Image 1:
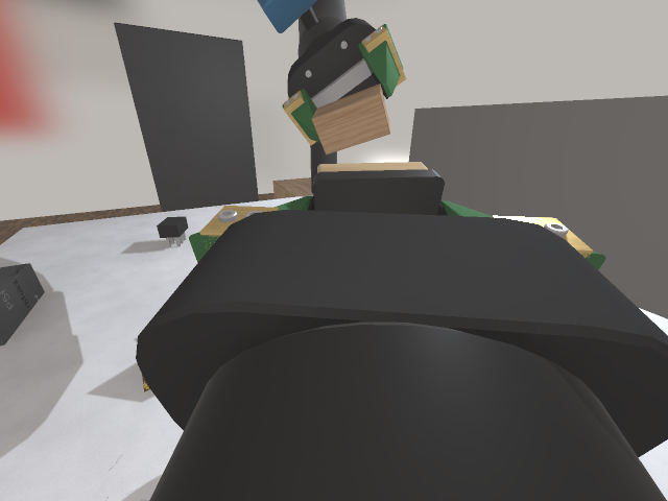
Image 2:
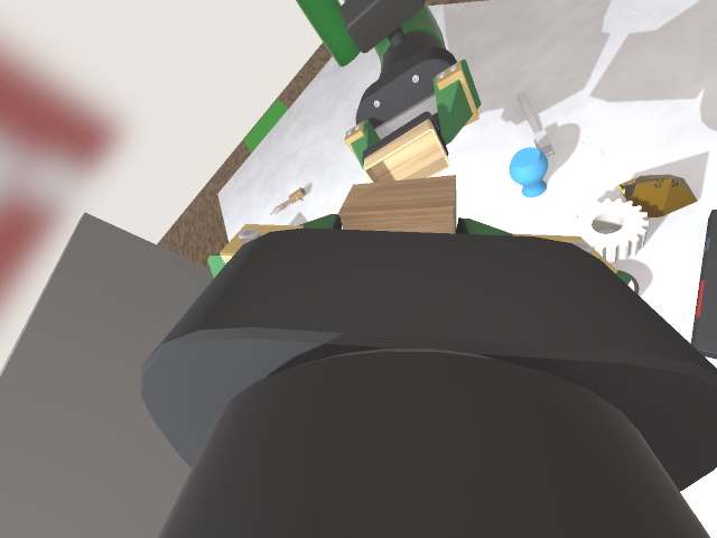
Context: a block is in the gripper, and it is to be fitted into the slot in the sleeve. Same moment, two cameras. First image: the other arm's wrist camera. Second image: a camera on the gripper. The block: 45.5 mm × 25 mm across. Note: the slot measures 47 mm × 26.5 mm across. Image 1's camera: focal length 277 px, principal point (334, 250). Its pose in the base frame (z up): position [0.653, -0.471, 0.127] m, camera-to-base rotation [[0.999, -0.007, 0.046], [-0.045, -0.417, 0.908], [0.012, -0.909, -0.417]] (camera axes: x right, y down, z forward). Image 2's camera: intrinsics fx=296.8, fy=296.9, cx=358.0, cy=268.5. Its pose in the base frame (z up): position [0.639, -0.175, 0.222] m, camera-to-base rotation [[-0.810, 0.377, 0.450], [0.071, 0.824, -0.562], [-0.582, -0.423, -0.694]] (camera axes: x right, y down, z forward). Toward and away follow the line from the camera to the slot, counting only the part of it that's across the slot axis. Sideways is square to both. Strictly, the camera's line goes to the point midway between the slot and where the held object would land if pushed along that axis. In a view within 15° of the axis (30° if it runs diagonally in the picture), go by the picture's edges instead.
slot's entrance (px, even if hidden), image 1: (368, 192)
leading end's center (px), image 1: (350, 127)
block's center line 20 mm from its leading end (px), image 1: (353, 116)
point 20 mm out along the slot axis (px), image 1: (363, 177)
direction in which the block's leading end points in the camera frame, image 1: [-0.12, 0.68, -0.72]
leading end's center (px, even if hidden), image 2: (405, 203)
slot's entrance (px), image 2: (406, 168)
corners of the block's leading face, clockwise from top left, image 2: (354, 185), (454, 175), (455, 222), (365, 226)
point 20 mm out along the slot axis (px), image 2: (408, 184)
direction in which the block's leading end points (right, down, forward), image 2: [0.25, -0.69, 0.68]
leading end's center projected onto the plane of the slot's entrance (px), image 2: (397, 143)
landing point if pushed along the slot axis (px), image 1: (363, 156)
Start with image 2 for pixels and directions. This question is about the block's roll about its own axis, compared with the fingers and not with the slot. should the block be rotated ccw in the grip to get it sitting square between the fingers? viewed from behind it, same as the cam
no
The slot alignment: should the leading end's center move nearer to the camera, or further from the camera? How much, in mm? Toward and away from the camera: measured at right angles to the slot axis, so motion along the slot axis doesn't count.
further, 17.7 mm
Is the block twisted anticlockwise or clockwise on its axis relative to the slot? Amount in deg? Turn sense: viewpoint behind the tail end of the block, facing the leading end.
clockwise, 20 deg
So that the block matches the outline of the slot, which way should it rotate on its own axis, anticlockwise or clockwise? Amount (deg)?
anticlockwise, 20 deg
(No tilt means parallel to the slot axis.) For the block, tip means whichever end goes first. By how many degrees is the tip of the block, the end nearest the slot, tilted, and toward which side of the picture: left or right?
12° to the right
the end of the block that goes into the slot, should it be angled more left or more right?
left
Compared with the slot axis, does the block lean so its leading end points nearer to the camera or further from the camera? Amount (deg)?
further, 5 deg
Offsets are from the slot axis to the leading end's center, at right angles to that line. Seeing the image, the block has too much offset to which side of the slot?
The left
